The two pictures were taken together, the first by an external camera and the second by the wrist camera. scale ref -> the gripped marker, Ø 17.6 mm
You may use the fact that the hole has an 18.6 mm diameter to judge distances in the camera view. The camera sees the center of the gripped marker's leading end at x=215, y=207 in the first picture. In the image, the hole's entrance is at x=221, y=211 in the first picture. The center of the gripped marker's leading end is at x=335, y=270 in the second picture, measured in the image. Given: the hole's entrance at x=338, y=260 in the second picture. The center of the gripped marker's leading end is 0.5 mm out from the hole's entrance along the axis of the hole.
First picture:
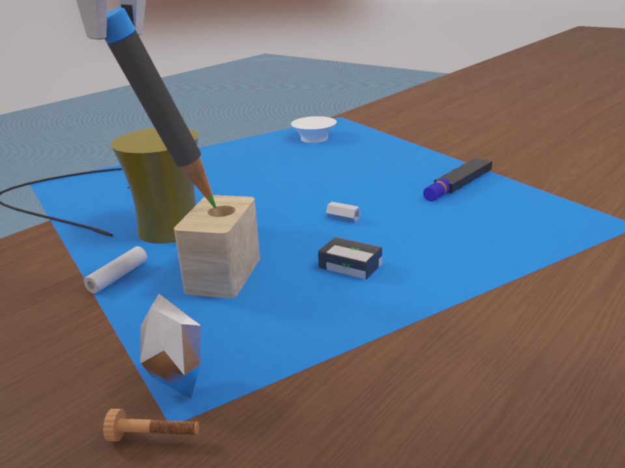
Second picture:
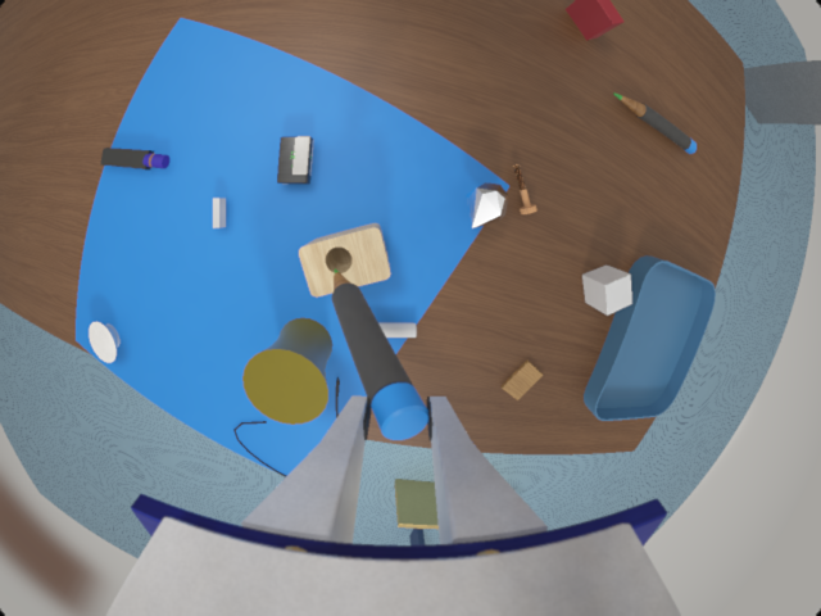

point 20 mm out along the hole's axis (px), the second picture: x=334, y=266
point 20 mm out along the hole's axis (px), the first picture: x=218, y=182
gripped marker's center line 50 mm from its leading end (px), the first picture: x=180, y=144
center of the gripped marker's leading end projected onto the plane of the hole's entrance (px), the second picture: x=335, y=270
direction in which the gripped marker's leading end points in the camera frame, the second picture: [-0.37, -0.48, 0.79]
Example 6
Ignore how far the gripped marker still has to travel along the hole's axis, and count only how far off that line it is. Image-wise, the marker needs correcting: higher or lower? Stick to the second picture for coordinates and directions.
Higher
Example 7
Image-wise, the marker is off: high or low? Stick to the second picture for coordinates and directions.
Low
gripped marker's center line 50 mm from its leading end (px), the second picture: x=350, y=305
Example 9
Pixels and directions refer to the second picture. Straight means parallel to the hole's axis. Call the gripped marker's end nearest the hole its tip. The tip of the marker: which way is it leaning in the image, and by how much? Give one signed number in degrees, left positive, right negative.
16°
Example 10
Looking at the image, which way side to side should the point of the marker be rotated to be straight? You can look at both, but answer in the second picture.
Right
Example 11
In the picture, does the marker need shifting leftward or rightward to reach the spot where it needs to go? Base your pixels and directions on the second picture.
It needs shifting rightward.
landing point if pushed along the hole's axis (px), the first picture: x=215, y=208
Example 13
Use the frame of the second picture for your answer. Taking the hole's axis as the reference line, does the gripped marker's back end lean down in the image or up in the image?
down
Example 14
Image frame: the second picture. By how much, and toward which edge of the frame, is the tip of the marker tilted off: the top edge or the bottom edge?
11° toward the top edge
